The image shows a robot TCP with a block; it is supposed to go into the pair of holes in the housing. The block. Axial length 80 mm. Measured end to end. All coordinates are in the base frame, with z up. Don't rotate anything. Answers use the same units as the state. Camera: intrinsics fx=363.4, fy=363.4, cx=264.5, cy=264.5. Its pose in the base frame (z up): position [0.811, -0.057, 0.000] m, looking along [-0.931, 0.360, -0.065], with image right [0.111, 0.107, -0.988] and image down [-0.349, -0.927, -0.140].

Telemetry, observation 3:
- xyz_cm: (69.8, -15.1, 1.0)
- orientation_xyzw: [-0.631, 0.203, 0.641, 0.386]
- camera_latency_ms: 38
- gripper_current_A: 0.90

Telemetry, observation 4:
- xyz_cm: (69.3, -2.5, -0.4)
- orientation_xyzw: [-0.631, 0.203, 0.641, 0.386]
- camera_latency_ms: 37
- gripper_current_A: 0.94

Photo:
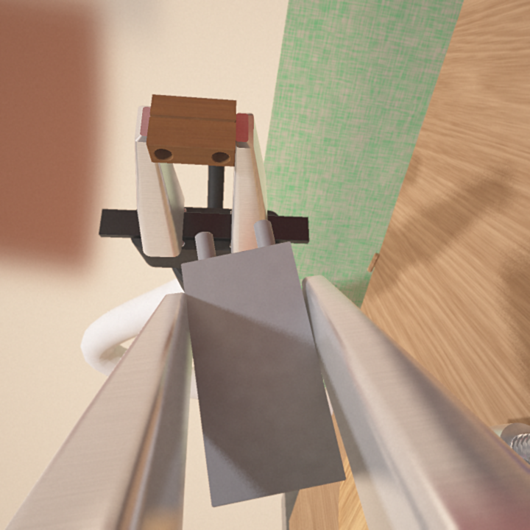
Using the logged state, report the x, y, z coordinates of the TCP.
(69.3, -2.5, -0.4)
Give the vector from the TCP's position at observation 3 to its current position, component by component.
(-0.5, 12.6, -1.4)
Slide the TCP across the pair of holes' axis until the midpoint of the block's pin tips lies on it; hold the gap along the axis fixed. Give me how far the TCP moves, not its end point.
(0.2, -0.2, 1.5)
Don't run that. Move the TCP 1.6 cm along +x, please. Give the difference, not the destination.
(1.6, 0.0, 0.0)
